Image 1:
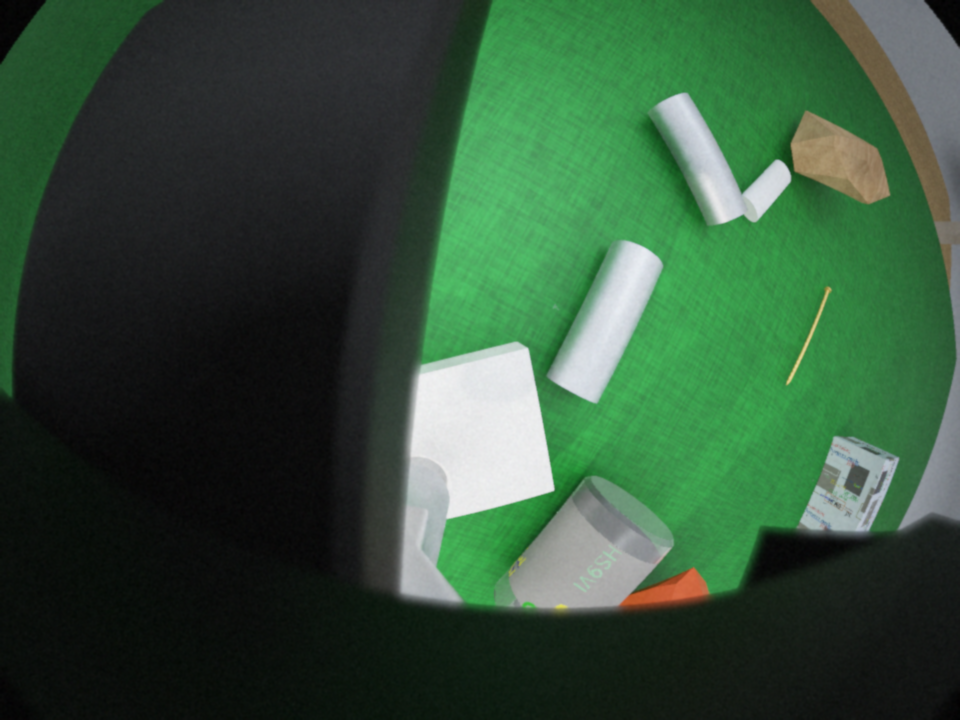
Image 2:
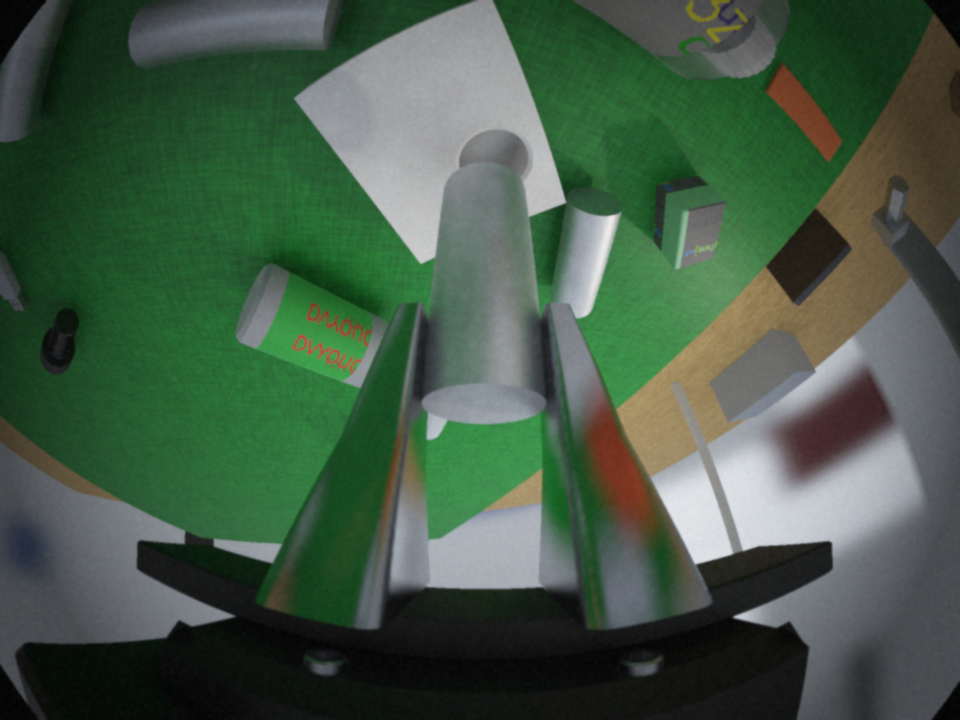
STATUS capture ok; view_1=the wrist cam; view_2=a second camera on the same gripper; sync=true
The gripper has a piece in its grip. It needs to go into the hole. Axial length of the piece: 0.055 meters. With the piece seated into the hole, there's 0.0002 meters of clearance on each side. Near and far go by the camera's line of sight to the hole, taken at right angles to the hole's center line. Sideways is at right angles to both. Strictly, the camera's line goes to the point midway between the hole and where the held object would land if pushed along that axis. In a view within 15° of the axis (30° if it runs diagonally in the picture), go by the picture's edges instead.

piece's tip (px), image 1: (414, 497)
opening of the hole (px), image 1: (417, 484)
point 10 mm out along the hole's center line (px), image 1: (416, 500)
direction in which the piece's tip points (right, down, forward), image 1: [-0.02, 0.00, 1.00]
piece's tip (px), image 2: (484, 195)
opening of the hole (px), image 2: (495, 162)
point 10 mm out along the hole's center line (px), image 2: (502, 176)
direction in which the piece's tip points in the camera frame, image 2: [0.00, -0.90, 0.43]
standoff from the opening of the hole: 18.9 mm
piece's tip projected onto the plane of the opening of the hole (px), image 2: (472, 165)
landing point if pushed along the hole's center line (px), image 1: (417, 468)
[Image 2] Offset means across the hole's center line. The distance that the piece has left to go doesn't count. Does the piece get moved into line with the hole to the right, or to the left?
right
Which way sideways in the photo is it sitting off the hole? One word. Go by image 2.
left
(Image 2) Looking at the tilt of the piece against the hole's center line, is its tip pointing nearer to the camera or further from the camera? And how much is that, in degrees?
4 deg nearer
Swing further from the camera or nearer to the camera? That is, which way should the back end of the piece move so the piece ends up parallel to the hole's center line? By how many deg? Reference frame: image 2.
4 deg nearer
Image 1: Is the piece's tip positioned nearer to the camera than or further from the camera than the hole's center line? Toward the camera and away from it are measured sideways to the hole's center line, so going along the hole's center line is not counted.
nearer
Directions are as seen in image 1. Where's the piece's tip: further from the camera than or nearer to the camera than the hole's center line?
nearer
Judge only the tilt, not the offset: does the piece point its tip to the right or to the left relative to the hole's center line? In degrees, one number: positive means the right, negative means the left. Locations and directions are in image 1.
8
